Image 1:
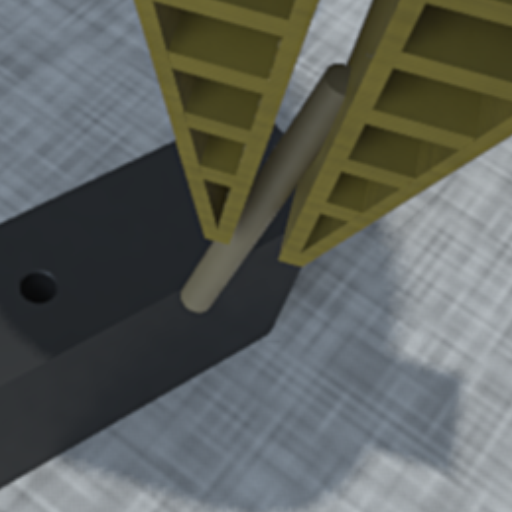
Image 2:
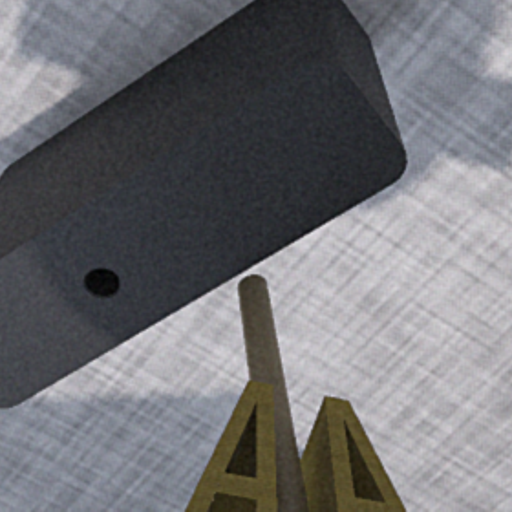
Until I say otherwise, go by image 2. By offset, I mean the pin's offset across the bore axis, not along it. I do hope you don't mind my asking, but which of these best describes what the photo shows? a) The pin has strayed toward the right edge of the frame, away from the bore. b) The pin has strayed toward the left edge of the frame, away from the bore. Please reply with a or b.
a

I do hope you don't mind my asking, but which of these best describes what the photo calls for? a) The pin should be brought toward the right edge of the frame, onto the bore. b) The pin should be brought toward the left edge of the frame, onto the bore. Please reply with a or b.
b

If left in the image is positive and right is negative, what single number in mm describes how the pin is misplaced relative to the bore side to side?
-24.2 mm

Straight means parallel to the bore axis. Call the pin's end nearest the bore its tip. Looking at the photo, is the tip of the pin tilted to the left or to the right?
To the left.
